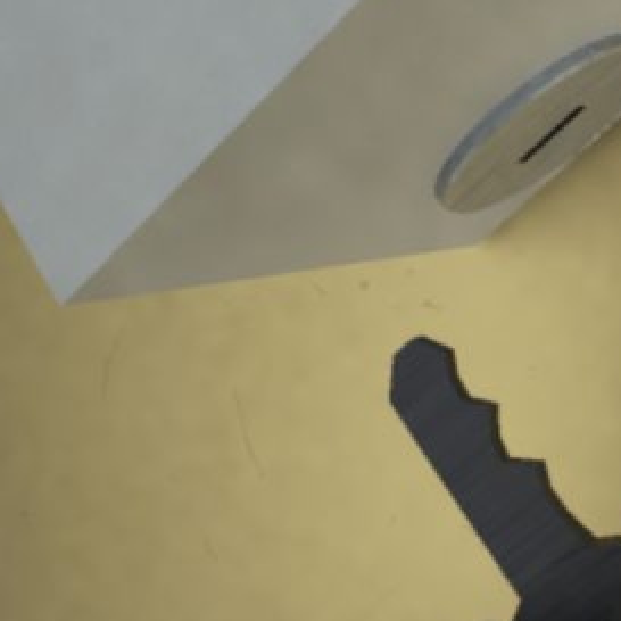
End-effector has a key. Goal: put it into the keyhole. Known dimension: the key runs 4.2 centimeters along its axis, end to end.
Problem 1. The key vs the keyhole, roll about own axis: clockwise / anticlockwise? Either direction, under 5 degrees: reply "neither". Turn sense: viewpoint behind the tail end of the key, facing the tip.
neither
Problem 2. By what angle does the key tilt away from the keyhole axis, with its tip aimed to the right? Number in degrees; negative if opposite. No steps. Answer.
0.0
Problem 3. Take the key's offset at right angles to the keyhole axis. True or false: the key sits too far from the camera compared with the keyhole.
False
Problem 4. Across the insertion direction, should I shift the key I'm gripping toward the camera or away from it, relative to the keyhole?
I should shift it away from the camera.
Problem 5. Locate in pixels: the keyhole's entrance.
(551, 134)
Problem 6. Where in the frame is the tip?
(407, 344)
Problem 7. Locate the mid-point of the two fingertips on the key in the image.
(586, 579)
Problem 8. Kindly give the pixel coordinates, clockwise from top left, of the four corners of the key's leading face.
(392, 355), (411, 338), (422, 334), (403, 351)
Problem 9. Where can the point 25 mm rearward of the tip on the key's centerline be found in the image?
(568, 580)
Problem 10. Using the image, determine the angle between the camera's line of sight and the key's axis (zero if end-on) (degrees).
79.1 degrees
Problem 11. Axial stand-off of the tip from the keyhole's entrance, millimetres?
10.7 mm
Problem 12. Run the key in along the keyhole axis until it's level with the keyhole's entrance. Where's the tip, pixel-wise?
(345, 254)
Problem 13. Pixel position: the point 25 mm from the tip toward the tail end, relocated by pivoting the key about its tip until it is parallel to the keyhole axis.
(568, 580)
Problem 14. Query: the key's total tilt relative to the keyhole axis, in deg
0.0 degrees
